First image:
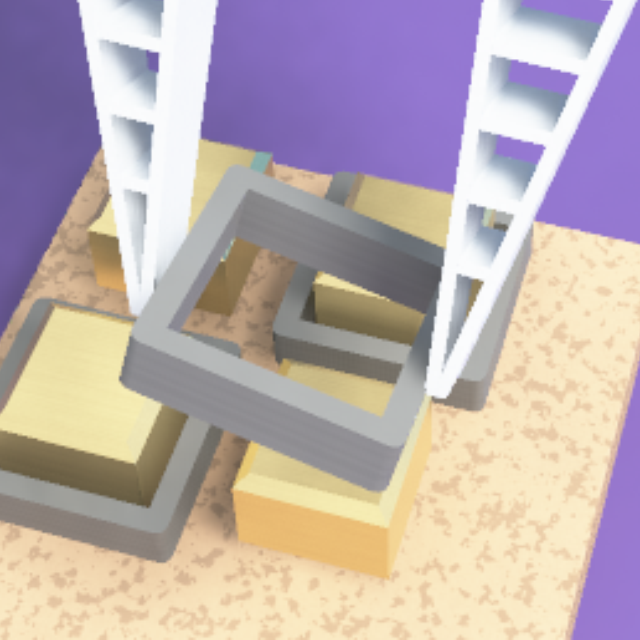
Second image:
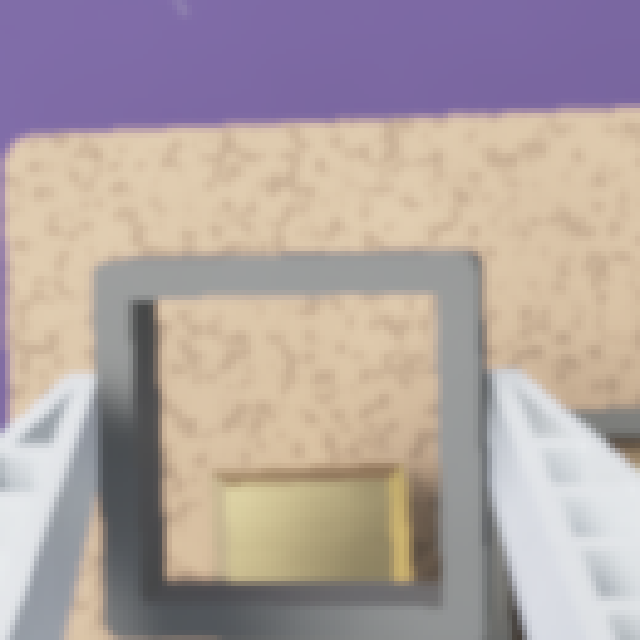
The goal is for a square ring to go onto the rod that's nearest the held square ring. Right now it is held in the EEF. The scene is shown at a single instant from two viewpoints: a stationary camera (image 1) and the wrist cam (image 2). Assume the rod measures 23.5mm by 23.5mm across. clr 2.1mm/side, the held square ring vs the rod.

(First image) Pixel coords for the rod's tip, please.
(333, 432)

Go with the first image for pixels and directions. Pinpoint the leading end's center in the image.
(296, 344)

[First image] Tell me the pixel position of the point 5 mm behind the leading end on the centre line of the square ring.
(304, 318)

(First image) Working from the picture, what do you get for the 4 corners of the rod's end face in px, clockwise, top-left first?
(291, 364), (415, 393), (378, 505), (248, 472)

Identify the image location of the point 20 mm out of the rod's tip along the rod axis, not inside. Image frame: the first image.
(329, 353)

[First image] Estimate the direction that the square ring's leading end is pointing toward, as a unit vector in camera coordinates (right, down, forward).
[-0.26, 0.75, 0.60]

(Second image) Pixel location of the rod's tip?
(311, 565)

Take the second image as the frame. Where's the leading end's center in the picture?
(303, 436)

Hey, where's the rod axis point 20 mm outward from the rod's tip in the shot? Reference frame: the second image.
(313, 571)

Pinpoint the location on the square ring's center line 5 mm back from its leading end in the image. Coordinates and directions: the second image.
(293, 445)

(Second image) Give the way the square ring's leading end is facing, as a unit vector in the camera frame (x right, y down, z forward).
[0.18, -0.06, 0.98]

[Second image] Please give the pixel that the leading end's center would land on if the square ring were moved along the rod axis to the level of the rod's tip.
(302, 453)

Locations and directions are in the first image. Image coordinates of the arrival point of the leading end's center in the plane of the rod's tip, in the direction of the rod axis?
(308, 511)

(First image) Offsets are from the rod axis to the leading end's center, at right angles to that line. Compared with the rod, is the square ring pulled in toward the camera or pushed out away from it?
Pulled in

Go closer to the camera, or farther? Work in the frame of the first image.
Farther.

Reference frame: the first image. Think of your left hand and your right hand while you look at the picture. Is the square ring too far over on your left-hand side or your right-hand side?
It's too far over on the left-hand side.

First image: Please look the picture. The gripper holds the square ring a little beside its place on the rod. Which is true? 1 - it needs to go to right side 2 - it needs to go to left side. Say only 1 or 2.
1

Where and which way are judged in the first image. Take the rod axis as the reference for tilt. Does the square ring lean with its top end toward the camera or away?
away

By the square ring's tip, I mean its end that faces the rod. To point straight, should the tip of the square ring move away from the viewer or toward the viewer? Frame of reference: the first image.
away

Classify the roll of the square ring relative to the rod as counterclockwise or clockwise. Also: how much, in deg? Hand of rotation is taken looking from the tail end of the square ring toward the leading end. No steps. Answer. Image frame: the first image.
2.0° clockwise

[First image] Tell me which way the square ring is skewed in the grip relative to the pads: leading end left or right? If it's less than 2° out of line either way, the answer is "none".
left

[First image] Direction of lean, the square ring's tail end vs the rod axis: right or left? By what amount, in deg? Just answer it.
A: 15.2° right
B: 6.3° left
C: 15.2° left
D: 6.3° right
A

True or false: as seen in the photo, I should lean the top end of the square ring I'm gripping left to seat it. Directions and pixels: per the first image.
True
